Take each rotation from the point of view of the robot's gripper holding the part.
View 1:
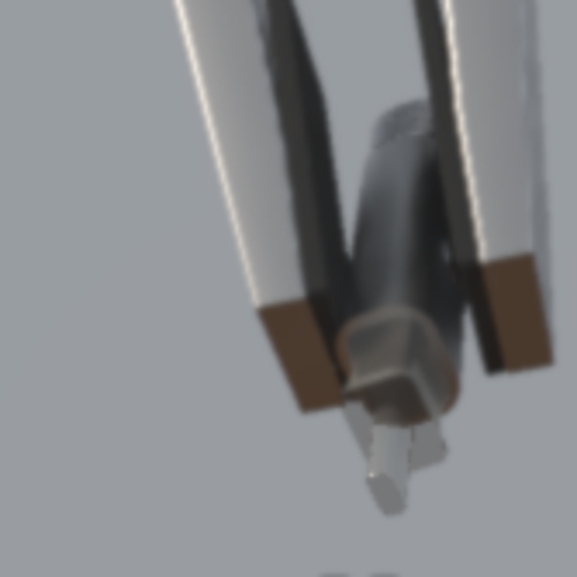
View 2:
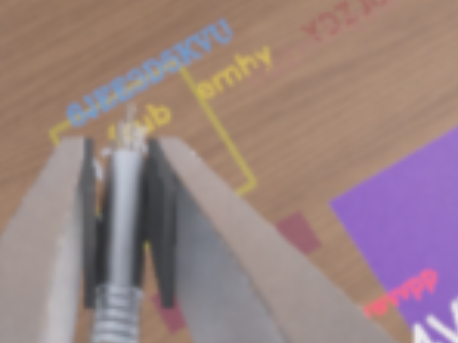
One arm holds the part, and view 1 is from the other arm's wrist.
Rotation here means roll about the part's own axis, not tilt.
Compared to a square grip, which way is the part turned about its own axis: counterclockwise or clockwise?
clockwise
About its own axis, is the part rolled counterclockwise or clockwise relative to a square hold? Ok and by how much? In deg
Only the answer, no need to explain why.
clockwise, 11°
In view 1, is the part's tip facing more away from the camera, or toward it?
toward
